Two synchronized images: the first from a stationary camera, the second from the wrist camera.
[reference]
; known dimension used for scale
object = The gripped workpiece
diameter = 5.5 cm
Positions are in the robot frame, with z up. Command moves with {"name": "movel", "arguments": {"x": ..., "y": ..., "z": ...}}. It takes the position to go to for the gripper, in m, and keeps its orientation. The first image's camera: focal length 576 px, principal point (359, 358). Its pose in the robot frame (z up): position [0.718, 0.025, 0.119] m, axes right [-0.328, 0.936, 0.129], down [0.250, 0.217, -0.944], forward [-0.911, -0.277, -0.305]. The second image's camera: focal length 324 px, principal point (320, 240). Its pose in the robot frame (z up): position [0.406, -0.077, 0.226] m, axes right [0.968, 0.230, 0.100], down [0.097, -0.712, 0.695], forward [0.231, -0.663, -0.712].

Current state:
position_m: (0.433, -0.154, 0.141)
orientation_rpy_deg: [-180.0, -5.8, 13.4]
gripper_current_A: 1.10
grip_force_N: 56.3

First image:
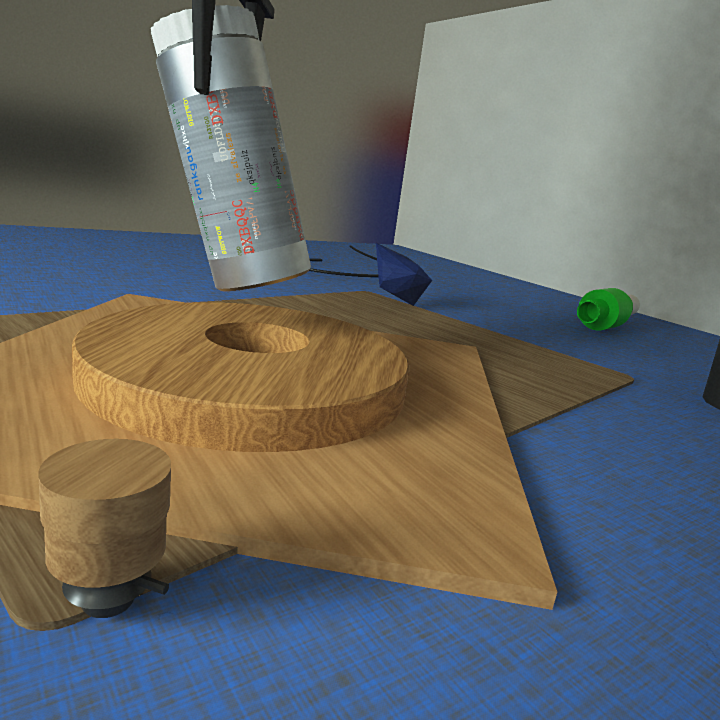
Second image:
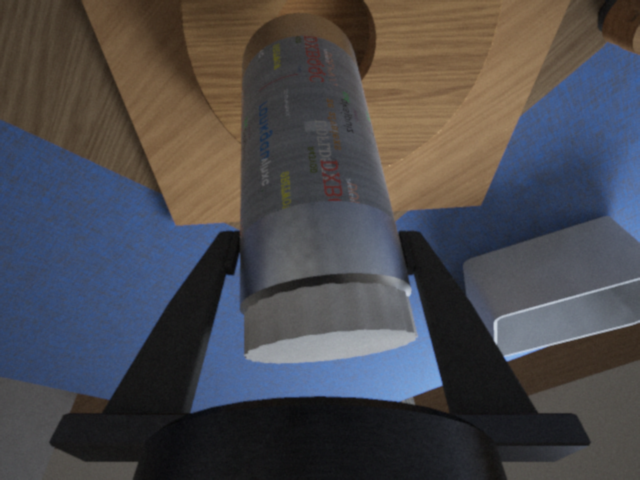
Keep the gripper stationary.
{"name": "movel", "arguments": {"x": 0.433, "y": -0.154, "z": 0.141}}
